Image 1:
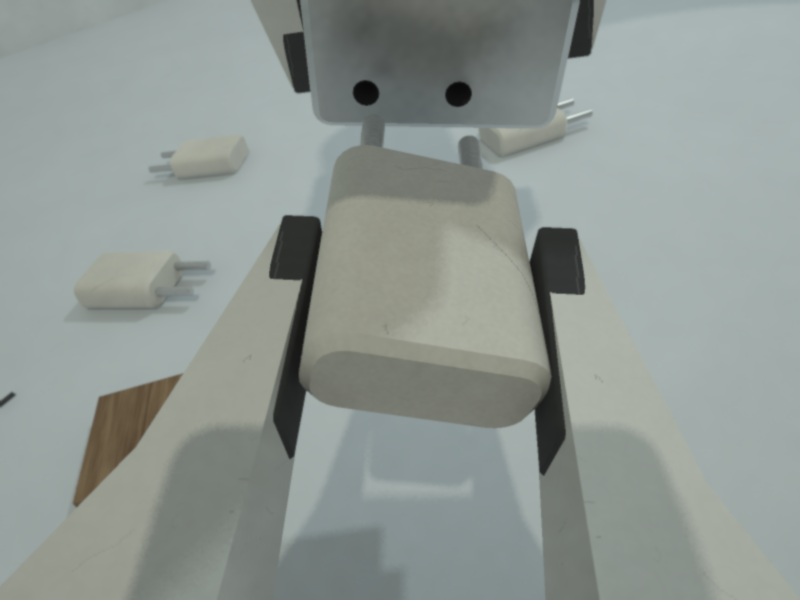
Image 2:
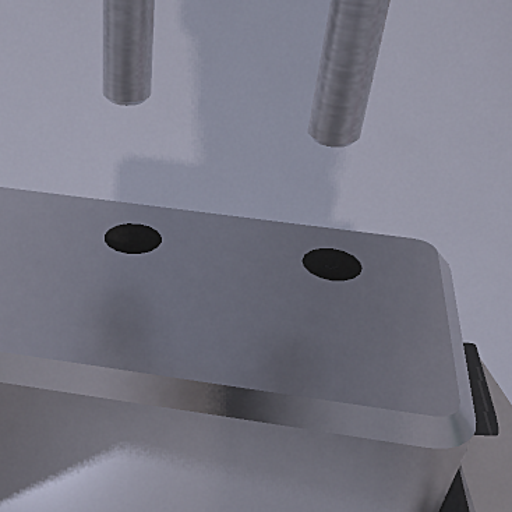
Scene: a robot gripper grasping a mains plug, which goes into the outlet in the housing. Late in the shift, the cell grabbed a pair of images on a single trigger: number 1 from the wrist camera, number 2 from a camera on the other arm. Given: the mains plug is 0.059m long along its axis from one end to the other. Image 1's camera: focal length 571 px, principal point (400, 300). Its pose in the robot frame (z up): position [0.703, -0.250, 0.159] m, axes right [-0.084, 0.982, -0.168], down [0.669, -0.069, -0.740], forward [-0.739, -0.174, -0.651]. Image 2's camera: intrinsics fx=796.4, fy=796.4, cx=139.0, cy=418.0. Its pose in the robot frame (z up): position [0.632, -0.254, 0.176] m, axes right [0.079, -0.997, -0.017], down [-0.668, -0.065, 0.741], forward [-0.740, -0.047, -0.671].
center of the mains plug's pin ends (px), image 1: (421, 133)
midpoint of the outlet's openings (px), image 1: (412, 93)
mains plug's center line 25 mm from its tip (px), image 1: (423, 215)
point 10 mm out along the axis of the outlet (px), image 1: (411, 117)
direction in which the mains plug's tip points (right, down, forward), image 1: [0.02, -0.74, 0.67]
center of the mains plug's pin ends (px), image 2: (225, 118)
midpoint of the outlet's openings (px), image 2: (231, 251)
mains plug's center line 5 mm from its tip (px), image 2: (231, 58)
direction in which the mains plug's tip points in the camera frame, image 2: [-0.03, 0.74, 0.67]
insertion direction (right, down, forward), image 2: [-0.03, 0.72, 0.69]
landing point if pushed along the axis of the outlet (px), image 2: (212, 235)
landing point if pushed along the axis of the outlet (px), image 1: (421, 105)

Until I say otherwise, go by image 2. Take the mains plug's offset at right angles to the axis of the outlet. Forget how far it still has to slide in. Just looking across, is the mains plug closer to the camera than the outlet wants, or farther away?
farther away

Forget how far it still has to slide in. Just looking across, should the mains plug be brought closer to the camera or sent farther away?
closer

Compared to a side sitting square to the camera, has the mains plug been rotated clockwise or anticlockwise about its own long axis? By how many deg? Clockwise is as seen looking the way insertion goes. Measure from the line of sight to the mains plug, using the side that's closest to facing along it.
clockwise, 17°

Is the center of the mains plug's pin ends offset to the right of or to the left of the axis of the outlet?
left

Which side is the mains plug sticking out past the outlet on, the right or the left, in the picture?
left

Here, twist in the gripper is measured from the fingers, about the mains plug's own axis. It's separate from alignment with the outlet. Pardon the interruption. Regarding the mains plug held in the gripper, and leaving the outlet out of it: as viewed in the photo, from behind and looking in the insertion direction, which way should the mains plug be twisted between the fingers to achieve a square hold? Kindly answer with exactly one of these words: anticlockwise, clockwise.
anticlockwise

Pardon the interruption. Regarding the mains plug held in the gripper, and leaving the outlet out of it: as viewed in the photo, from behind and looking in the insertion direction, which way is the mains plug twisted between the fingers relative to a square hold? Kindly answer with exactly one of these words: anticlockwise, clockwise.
clockwise

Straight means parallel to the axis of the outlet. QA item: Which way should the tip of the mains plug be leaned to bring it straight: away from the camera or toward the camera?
The tip should be leaned 2° away from the camera.

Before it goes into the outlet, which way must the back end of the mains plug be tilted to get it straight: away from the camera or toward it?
The back end must be tilted 2° toward the camera.

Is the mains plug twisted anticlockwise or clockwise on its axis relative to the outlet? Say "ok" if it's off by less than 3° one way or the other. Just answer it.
clockwise

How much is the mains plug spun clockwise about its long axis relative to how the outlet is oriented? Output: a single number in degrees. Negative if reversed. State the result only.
13

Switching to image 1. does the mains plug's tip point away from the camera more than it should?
no

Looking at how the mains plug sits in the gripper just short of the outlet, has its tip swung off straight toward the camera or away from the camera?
Its tip has swung 2° toward the camera.

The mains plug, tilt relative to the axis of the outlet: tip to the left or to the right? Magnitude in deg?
0°

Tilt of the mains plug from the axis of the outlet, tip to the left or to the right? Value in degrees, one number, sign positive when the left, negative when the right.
0
